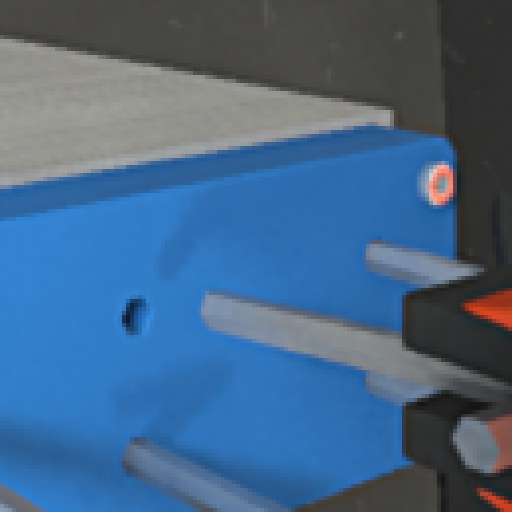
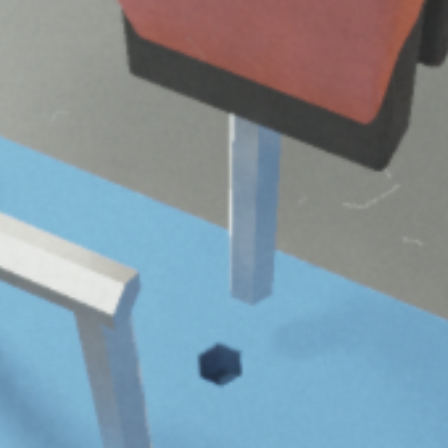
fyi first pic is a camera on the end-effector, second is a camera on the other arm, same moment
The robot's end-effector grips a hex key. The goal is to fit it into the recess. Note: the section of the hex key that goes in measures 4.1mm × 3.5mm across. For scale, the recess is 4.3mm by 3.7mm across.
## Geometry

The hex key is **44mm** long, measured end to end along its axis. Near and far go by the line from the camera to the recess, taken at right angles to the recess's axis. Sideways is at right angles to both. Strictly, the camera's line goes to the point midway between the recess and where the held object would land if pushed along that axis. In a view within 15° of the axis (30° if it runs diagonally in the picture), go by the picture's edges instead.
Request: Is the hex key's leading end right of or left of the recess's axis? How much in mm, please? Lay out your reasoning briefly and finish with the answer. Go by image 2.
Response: Tip at x=250, y=287, recess at x=220, y=364
Gap along the axis ≈ 9.7 mm
Pushed straight in, it lands at x=251, y=342
Its miss has a component of 31.9 px right
Scale that way ≈ 11.26 px/mm
Offset = 31.9 / 11.26 = 2.8 mm
Final answer: 2.8 mm right
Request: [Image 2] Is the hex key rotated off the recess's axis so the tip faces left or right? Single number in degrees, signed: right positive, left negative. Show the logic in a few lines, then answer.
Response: Tip at x=250, y=287
20 mm back along its center line: x=255, y=128
If it were straight, that would be at x=247, y=148
The difference has a component of 8.8 px right
At about 13.72 px/mm, that's 8.8 / 13.72 = 0.6 mm
Its tail end leans asin(0.6 / 20) = 2° that way, so its tip points left
Final answer: -2
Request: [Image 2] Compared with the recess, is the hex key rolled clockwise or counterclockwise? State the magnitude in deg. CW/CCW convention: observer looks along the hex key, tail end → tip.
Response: 0 degrees
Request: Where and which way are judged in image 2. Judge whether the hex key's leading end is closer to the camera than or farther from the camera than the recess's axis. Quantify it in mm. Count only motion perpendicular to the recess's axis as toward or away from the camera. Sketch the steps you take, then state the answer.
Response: Image 2: tip at x=250, y=287, recess at x=220, y=364
Image 1: tip at x=212, y=308, recess at x=137, y=316
Let g be the gap along the axis, d the offset away from image 2's camera, and s the offset to the right in image 2
s ≈ 2.8 mm
In image 2 it looks 6.3 mm out along the axis: 0.46 g + 0.89 d - 0.02 s = 6.3
In image 1 it looks 7.0 mm out along the axis: 0.72 g - 0.56 d + 0.41 s = 7.0
Solving: g = 9.8 mm, d = 2.1 mm
Final answer: 2.1 mm farther
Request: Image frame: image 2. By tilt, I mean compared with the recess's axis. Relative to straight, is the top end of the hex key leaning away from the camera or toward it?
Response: It leans 5 degrees away from the camera.
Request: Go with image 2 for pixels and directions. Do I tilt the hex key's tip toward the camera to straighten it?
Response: No.
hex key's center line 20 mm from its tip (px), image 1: x=368, y=347
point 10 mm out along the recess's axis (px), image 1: x=203, y=342
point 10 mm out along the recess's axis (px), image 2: x=217, y=308
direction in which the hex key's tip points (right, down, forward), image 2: [-0.02, 0.52, 0.85]
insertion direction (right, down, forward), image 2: [0.01, 0.44, 0.90]
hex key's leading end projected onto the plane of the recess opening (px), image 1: x=147, y=284
